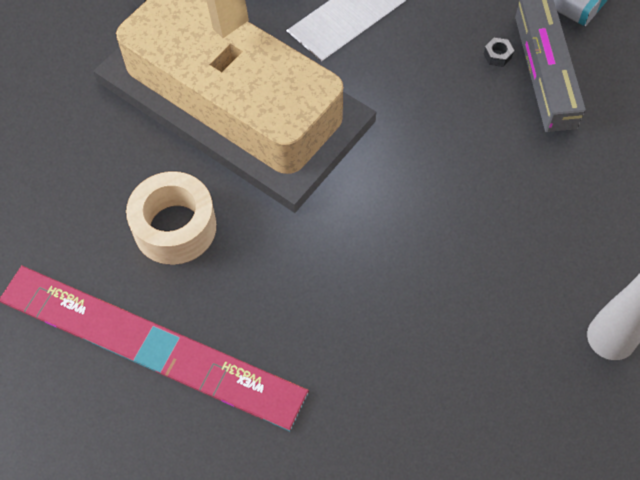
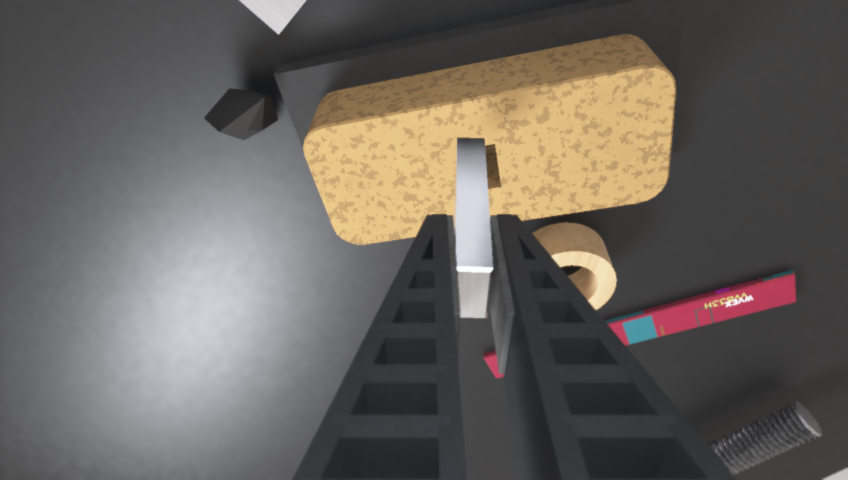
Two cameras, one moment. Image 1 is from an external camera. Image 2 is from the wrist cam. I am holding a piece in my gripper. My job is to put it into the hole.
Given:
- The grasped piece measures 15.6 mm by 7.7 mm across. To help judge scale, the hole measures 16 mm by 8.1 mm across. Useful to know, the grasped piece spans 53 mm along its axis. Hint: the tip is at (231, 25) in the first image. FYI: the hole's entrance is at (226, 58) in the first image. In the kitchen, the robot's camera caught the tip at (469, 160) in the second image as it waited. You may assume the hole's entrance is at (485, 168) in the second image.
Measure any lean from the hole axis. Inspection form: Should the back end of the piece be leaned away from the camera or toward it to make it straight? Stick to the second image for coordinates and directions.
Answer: The back end should be leaned 2° toward the camera.
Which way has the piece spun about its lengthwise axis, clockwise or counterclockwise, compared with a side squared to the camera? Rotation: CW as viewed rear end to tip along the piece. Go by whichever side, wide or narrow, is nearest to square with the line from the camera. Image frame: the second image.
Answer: clockwise
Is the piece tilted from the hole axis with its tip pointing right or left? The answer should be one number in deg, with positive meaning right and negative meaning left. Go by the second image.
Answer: 2
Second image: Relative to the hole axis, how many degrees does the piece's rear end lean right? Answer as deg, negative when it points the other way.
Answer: -2
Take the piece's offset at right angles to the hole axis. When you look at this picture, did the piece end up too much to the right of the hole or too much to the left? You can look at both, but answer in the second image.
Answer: left
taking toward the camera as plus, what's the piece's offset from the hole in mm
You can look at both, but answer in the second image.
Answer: +9.9 mm
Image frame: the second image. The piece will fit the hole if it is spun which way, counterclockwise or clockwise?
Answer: counterclockwise
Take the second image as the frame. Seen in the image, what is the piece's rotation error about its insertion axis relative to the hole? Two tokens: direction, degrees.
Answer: clockwise 12
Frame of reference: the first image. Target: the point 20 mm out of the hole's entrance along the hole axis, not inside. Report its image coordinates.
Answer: (221, 30)
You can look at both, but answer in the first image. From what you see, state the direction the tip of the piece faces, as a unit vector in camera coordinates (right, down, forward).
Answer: [0.06, 0.46, 0.88]
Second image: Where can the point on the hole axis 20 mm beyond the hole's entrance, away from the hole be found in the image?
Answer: (490, 204)
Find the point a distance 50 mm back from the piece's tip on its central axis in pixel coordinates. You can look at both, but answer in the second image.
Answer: (471, 284)
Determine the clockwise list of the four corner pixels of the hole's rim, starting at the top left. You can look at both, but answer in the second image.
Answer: (468, 148), (495, 143), (501, 186), (476, 190)
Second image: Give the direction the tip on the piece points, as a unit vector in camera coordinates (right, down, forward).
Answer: [0.05, -0.66, 0.75]
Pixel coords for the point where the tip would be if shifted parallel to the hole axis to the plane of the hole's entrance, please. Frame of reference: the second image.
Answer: (467, 142)
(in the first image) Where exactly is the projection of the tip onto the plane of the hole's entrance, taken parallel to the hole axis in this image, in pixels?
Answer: (233, 40)
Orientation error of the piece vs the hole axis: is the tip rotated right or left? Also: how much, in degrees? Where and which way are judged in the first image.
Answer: right, 3°
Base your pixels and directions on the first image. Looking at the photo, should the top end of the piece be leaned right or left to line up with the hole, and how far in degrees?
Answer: Right, 3°
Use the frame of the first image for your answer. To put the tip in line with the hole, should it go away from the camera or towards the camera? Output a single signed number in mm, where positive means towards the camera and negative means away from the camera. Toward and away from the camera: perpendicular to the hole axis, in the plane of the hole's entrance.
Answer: 9.9
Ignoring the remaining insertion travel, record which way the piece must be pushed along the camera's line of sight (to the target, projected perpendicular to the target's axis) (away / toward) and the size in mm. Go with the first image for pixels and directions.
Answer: Toward, 9.9 mm
